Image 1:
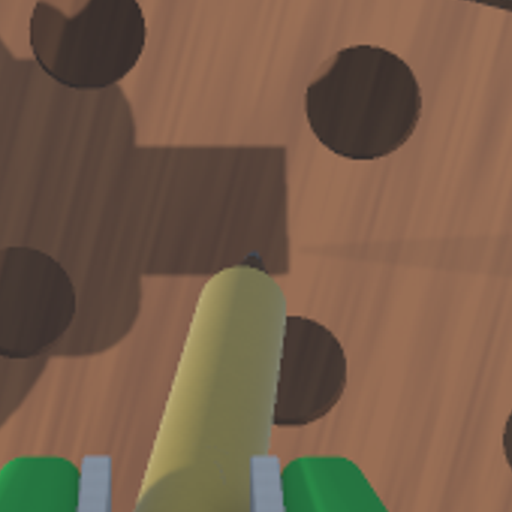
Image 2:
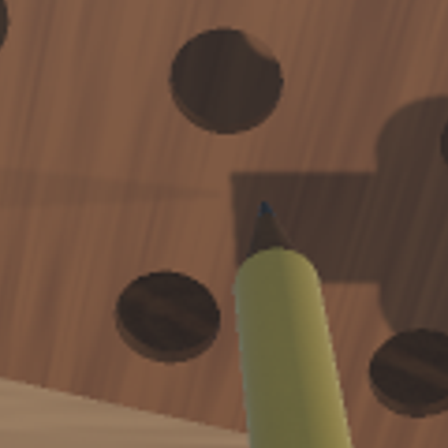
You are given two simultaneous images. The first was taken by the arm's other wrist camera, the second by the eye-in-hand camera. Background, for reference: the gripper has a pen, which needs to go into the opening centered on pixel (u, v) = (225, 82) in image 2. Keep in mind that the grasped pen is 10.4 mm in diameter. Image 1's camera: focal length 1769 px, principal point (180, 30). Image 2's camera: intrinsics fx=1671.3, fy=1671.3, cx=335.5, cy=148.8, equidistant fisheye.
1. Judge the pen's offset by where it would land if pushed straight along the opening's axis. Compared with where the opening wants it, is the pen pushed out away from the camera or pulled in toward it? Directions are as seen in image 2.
Pushed out

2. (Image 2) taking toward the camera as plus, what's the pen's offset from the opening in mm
-16 mm

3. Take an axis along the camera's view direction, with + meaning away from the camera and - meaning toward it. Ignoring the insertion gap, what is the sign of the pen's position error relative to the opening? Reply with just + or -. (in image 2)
+

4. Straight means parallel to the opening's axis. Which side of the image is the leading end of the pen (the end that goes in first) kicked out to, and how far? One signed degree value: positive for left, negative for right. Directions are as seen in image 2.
5°

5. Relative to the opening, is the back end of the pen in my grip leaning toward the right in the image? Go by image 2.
Yes

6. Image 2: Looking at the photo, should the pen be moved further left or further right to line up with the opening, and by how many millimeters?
Further left, 7 mm

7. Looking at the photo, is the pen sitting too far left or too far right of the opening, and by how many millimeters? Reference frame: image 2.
Too far right, 7 mm

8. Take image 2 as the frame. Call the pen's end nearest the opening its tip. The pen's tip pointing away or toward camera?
away

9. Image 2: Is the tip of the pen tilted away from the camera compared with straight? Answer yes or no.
yes
